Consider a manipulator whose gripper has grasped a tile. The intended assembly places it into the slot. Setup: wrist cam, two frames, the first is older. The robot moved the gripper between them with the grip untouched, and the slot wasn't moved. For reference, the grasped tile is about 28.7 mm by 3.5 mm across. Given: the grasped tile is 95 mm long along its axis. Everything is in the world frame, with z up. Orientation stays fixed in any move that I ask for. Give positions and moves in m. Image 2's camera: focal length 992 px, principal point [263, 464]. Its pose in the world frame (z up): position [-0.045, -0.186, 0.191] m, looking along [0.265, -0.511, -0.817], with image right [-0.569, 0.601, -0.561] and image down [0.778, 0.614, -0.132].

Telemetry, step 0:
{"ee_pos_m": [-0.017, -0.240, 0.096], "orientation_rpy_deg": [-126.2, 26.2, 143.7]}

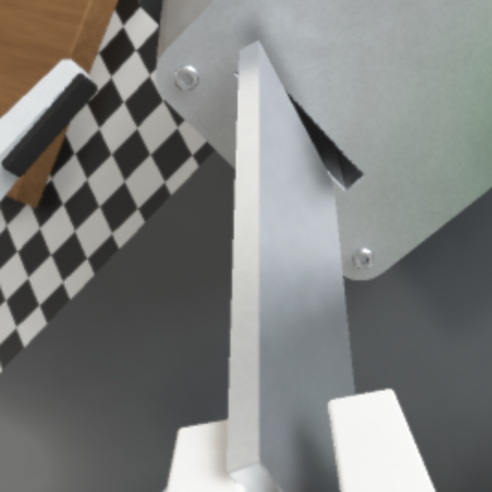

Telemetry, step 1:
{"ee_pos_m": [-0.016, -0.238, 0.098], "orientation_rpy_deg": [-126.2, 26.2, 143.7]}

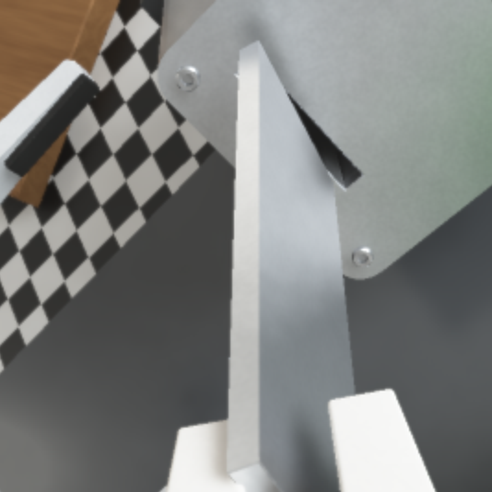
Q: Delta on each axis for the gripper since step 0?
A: [0.001, 0.002, 0.002]
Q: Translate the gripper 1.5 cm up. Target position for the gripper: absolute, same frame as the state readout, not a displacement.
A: [-0.016, -0.238, 0.113]
